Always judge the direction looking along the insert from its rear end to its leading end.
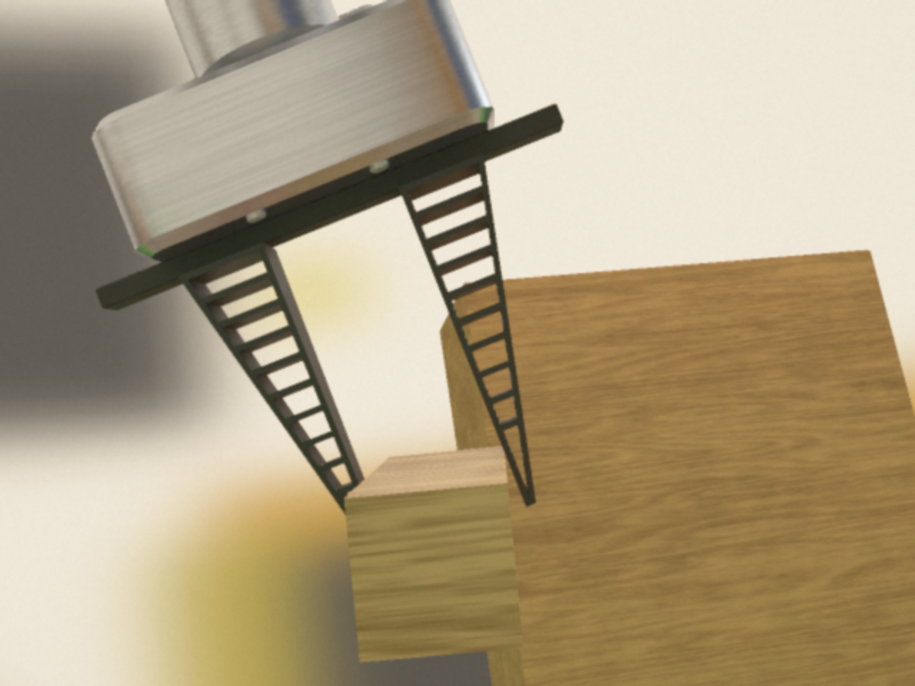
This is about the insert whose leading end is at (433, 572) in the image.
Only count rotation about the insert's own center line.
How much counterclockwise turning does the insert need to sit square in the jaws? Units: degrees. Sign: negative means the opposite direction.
-16
